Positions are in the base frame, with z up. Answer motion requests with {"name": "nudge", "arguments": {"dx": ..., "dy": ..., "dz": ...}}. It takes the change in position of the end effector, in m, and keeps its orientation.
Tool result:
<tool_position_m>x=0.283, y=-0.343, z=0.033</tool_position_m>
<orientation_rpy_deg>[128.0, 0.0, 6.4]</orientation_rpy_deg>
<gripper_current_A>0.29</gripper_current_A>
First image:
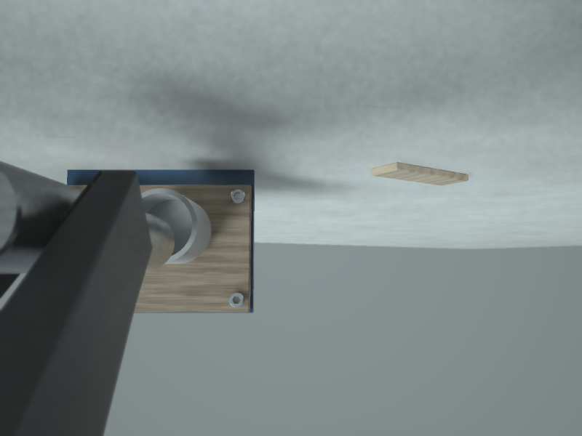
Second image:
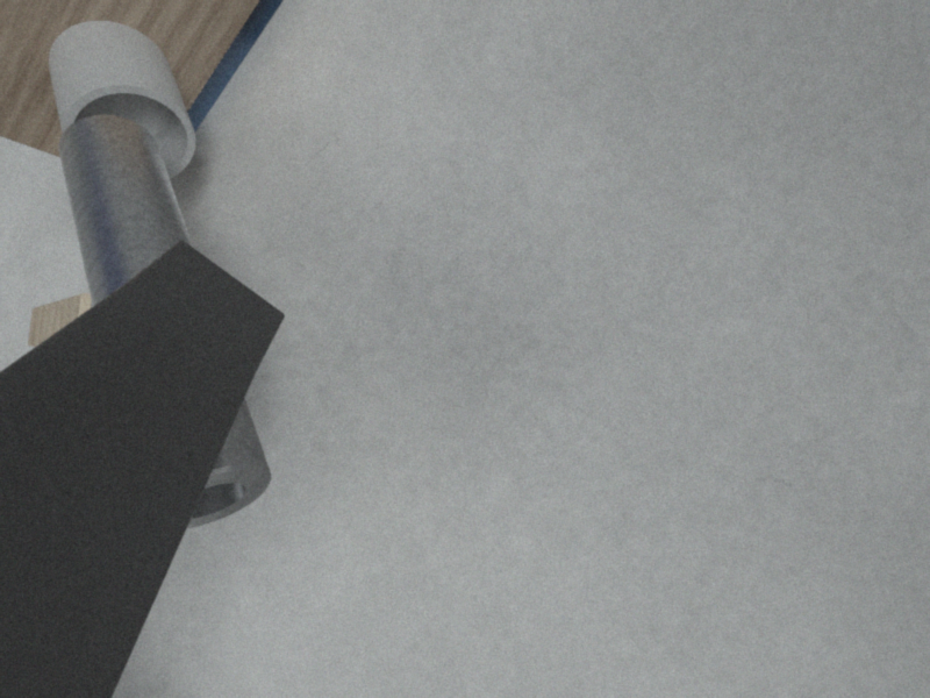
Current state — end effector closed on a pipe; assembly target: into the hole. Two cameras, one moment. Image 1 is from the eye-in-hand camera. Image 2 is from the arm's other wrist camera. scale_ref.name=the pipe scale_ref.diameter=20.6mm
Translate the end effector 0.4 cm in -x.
{"name": "nudge", "arguments": {"dx": -0.004, "dy": 0.000, "dz": 0.000}}
